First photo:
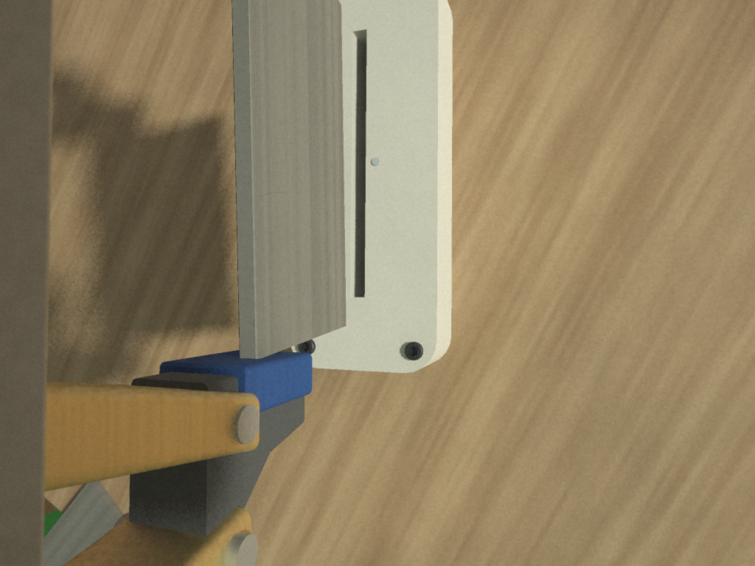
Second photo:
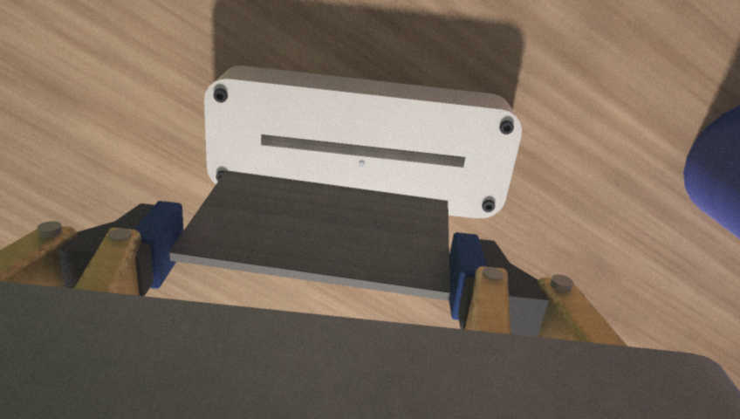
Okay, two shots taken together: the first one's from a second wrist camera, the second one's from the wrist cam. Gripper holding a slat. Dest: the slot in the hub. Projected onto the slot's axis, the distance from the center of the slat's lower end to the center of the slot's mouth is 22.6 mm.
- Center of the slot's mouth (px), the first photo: [358, 163]
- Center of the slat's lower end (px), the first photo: [337, 167]
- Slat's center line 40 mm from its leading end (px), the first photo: [247, 117]
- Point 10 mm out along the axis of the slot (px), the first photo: [343, 152]
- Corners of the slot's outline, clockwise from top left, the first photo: [352, 31], [366, 29], [364, 297], [350, 297]
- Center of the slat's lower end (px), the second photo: [335, 188]
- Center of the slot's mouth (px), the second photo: [362, 151]
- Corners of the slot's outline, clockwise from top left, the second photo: [260, 134], [465, 156], [463, 167], [260, 145]
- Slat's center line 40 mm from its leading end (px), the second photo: [308, 272]
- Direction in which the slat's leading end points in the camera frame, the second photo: [0.11, -0.53, 0.84]
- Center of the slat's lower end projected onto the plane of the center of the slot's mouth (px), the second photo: [342, 159]
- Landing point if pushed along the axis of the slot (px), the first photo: [373, 188]
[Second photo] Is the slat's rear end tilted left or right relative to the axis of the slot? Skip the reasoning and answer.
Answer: Left
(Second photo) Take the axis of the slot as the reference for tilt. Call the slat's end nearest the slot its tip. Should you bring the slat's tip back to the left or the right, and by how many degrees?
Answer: The left, 3°
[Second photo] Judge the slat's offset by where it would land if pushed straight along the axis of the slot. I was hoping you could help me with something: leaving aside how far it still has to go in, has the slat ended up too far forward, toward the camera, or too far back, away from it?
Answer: back
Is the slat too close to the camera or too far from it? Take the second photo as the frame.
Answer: Too far
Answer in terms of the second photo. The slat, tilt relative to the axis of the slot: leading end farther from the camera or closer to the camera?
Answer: Closer
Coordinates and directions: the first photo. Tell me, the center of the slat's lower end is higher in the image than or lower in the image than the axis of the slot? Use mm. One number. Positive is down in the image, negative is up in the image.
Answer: 6.7
